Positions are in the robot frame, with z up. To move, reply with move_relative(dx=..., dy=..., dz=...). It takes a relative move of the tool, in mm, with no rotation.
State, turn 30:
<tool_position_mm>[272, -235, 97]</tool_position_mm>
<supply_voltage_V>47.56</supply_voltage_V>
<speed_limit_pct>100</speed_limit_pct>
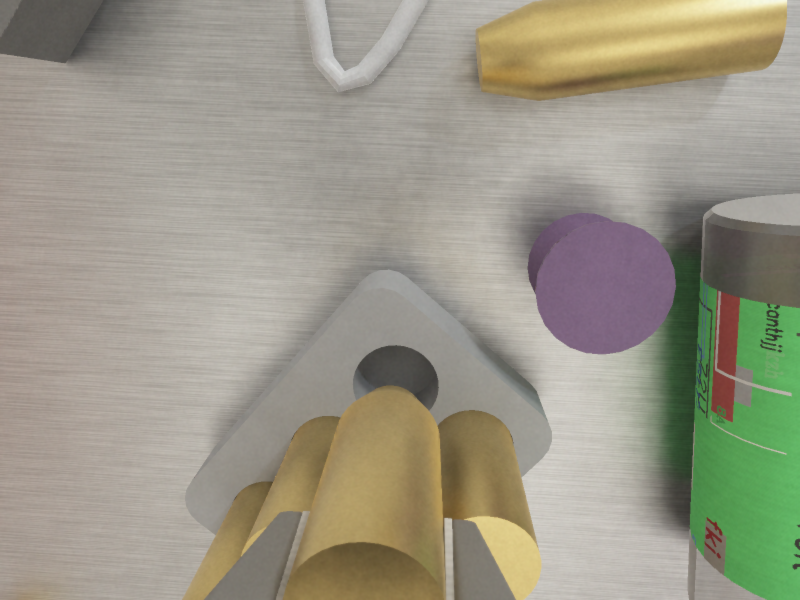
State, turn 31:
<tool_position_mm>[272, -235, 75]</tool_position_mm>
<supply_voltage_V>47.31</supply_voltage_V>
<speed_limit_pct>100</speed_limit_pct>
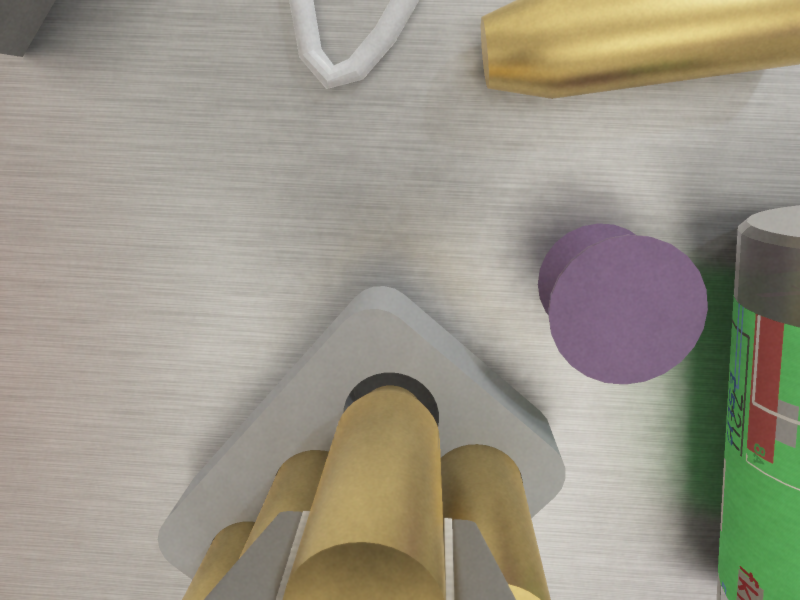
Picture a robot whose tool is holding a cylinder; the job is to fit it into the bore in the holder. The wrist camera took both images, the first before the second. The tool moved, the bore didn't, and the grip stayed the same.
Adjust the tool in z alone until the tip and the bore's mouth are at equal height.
move_relative(dx=0, dy=0, dz=0)
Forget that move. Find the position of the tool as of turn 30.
[272, -235, 97]
